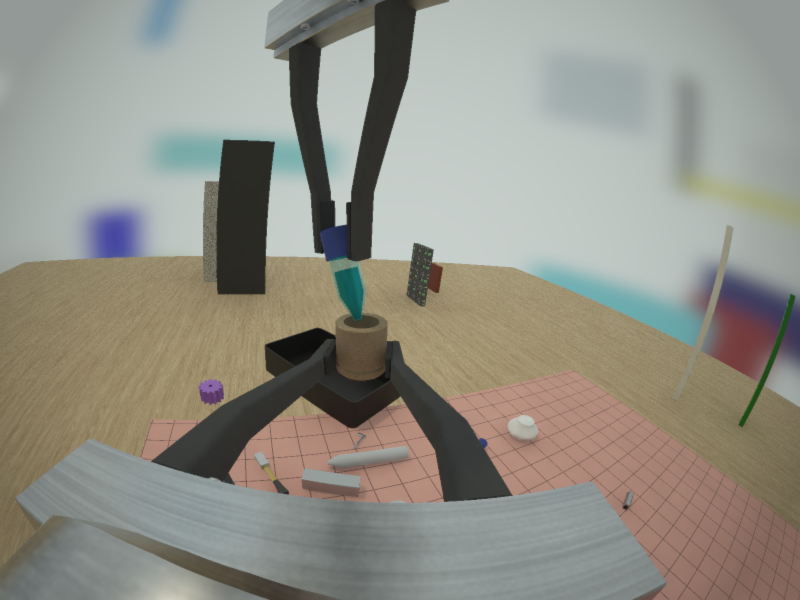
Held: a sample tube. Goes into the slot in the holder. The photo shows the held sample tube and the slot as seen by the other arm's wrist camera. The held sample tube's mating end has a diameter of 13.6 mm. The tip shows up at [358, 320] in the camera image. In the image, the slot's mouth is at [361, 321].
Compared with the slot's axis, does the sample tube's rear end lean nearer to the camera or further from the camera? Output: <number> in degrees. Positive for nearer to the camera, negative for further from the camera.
-14
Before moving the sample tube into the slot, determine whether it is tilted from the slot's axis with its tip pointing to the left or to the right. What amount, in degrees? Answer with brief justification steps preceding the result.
Tip at [358, 320]
30 mm back along its center line: [343, 258]
If it were straight, that would be at [359, 258]
The difference has a component of 16.7 px to the left
At about 2.16 px/mm, that's 16.7 / 2.16 = 7.7 mm
Its rear end leans asin(7.7 / 30) = 15° that way, so its tip points to the right
Answer: 15° right
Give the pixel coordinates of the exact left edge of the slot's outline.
[343, 321]
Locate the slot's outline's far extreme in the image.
[361, 315]
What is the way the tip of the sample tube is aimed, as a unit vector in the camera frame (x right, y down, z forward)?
[0.23, 0.97, 0.09]
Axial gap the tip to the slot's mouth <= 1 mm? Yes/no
yes
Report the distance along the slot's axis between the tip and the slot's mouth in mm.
0.7 mm
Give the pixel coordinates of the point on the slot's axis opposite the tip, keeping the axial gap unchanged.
[361, 320]
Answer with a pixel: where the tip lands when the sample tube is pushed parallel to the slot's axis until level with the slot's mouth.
[358, 321]
